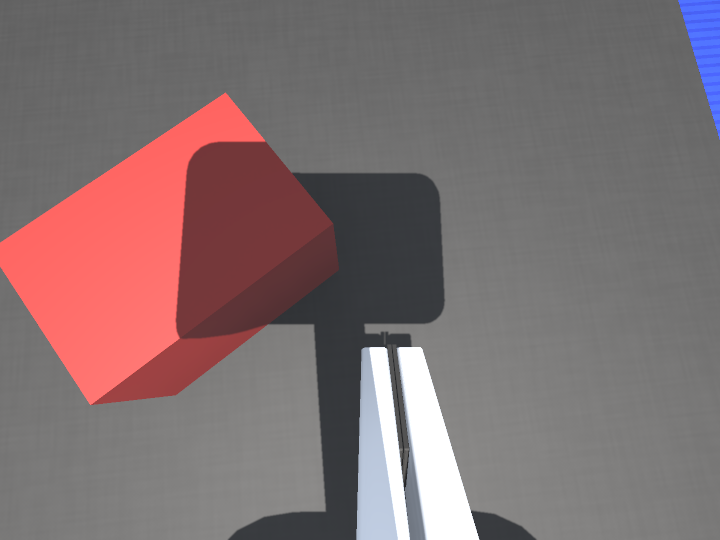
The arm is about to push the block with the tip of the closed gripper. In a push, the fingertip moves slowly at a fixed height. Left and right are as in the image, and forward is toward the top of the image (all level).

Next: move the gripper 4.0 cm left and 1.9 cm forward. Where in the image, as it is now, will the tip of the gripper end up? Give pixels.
(244, 289)

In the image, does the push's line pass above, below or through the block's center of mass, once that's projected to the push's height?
Through it

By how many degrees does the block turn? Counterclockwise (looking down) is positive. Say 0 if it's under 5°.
0
